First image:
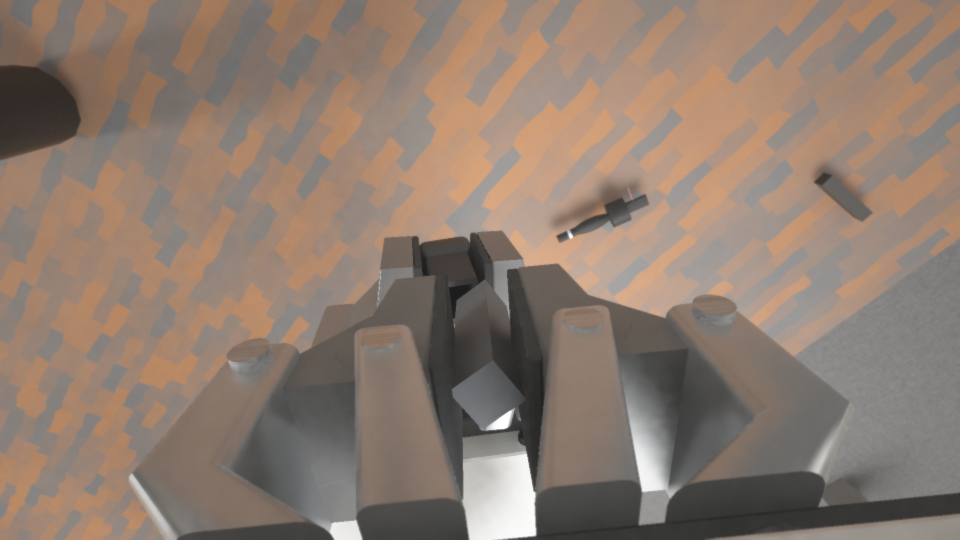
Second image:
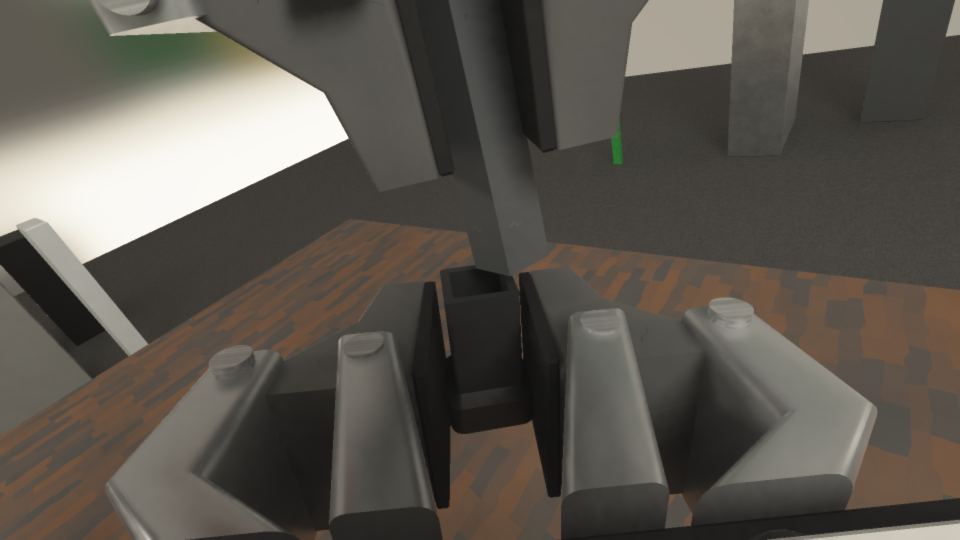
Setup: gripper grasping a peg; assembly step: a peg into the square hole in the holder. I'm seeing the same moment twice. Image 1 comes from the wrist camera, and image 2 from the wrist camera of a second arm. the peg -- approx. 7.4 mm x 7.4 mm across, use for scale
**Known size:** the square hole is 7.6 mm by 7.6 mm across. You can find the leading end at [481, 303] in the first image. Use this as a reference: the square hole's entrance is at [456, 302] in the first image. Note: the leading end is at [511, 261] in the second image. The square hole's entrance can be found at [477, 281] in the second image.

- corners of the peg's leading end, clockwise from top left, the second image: [475, 268], [513, 249], [549, 255], [510, 276]
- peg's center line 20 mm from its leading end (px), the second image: [479, 115]
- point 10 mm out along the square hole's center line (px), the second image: [471, 215]
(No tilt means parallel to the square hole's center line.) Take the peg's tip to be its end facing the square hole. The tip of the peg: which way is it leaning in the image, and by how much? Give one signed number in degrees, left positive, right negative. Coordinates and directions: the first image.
-6°
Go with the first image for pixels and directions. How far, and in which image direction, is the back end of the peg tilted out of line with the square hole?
6° to the left
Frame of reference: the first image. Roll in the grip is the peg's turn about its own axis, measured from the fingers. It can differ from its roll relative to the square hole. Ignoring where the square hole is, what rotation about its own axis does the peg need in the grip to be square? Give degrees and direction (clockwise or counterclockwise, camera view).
33° clockwise
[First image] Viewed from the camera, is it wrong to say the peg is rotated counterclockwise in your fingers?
No
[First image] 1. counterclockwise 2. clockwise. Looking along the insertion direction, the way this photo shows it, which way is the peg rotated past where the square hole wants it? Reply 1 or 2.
1
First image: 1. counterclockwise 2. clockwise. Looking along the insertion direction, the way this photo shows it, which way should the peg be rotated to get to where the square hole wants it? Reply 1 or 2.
2
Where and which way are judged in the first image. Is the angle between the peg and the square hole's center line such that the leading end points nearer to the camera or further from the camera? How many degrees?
9 degrees further
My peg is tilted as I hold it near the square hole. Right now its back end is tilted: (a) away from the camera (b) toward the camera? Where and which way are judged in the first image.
b
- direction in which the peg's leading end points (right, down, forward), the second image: [0.23, 0.91, 0.34]
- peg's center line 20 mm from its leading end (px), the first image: [484, 345]
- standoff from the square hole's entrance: 2.3 mm
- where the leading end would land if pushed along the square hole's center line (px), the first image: [480, 298]
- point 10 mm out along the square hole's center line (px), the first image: [462, 326]
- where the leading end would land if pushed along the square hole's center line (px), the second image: [512, 276]
